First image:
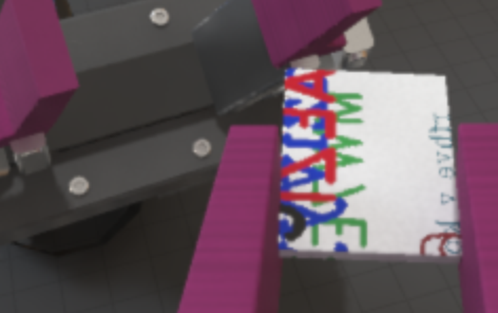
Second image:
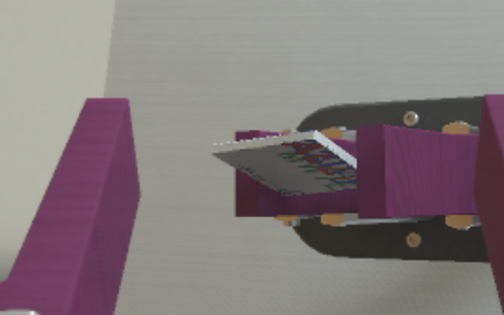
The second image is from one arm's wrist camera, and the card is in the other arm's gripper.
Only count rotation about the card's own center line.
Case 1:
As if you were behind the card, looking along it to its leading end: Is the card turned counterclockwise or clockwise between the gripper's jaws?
clockwise

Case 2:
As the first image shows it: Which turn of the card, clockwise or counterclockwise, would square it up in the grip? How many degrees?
counterclockwise, 6 degrees

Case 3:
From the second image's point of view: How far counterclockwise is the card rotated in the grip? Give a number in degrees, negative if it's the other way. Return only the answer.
6
